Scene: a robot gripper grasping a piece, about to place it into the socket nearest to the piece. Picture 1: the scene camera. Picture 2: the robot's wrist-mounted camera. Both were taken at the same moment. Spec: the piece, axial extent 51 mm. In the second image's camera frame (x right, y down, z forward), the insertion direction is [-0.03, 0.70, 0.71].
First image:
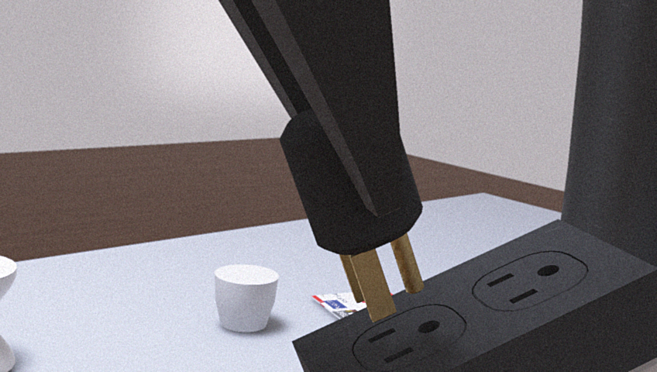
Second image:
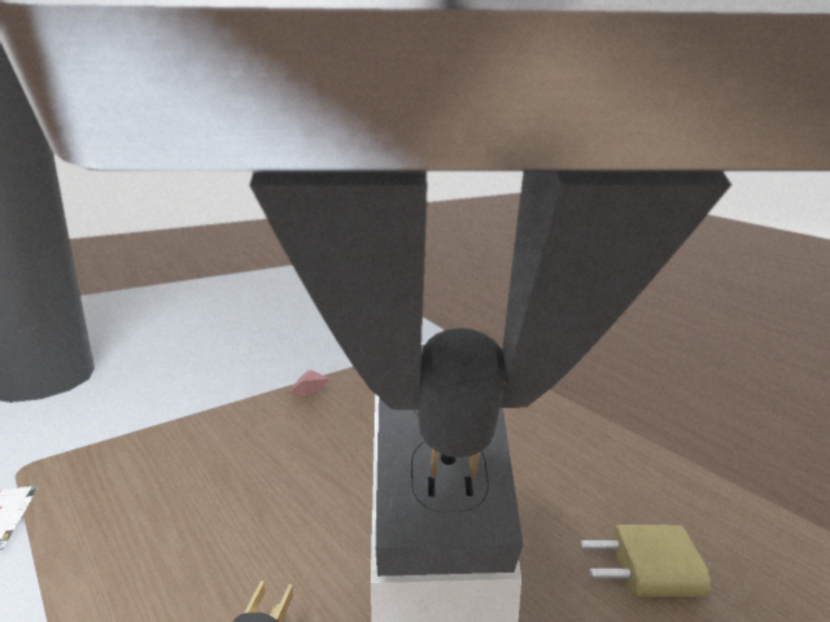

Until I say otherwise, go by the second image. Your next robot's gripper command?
It's lined up and straight, so slide it straight in.
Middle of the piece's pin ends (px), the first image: (394, 299)
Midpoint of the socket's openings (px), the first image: (408, 336)
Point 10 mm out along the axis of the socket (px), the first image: (396, 302)
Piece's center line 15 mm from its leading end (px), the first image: (376, 246)
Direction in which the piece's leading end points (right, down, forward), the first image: [0.31, 0.90, 0.32]
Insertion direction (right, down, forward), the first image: [0.32, 0.89, 0.31]
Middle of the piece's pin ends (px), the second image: (451, 456)
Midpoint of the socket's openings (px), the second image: (449, 472)
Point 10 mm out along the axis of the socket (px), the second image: (450, 457)
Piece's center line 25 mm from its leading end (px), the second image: (457, 412)
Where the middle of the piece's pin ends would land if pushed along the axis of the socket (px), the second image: (449, 473)
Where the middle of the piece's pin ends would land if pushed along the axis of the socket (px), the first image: (407, 337)
